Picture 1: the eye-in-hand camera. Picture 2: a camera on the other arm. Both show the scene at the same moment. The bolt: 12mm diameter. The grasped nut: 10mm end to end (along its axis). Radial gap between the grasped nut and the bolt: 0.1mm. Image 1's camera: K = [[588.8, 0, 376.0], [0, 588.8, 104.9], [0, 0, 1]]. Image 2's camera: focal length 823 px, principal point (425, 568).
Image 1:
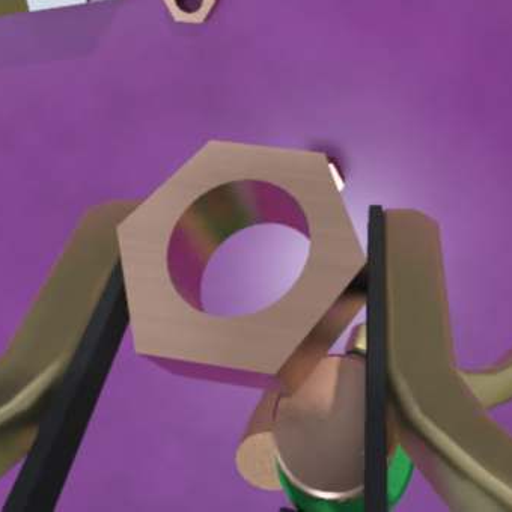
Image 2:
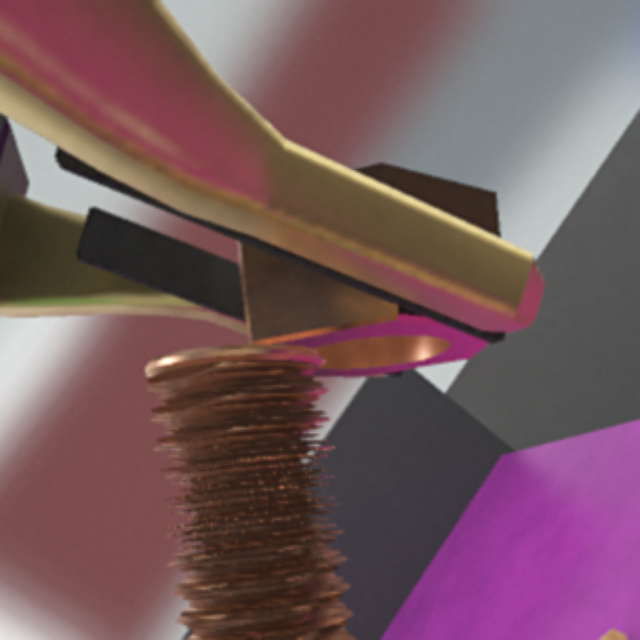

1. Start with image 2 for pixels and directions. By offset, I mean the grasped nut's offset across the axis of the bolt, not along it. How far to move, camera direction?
10 mm toward the camera.
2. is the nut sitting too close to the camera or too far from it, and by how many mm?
too far from the camera, 10 mm
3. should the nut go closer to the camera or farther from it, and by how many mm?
closer to the camera, 10 mm
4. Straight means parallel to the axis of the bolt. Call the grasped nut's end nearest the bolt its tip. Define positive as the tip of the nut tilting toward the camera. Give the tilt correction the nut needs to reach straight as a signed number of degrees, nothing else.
-2.4
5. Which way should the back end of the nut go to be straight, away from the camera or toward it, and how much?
Toward the camera, 2.4 degrees.
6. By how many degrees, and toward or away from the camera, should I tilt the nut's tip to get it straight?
2.4 degrees, away from the camera.
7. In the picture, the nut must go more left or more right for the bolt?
More left
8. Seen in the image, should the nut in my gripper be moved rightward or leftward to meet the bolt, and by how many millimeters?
Leftward, 10 mm
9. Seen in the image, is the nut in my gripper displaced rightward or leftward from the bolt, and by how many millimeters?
Rightward, 10 mm
